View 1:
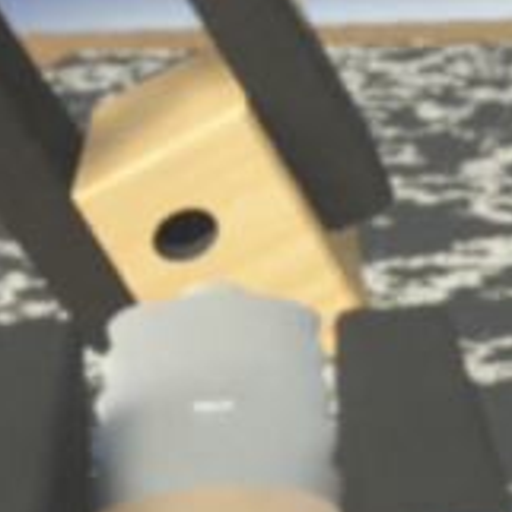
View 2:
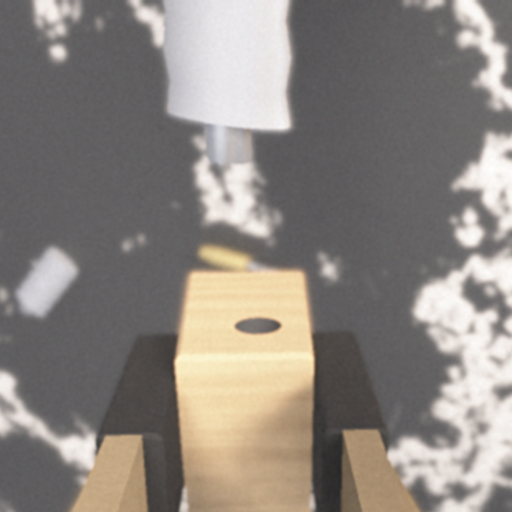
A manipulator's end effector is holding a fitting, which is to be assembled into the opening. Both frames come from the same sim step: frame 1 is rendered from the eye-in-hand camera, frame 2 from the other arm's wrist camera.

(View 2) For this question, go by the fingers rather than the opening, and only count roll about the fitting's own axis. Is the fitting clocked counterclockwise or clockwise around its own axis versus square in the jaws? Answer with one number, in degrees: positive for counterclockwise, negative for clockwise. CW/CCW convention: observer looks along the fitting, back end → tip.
0
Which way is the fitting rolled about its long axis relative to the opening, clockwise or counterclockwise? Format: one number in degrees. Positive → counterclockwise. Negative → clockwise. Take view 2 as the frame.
-27
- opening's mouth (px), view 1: (185, 235)
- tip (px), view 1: (216, 303)
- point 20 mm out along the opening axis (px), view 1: (182, 304)
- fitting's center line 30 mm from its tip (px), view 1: (215, 449)
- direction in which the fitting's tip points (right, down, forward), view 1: [-0.11, -0.36, 0.93]
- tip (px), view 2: (228, 159)
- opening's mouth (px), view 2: (258, 325)
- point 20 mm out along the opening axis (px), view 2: (255, 192)
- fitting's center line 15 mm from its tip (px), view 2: (224, 36)
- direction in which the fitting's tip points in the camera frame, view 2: [-0.02, 0.86, 0.50]
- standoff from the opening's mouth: 24.5 mm
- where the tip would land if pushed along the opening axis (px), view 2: (234, 326)
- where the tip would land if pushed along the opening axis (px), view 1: (215, 218)
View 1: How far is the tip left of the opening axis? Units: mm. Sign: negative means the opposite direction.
-2.8
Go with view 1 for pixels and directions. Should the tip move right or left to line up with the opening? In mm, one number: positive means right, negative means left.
-2.8
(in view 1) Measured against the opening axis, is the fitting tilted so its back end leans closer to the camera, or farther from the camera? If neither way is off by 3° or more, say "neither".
neither
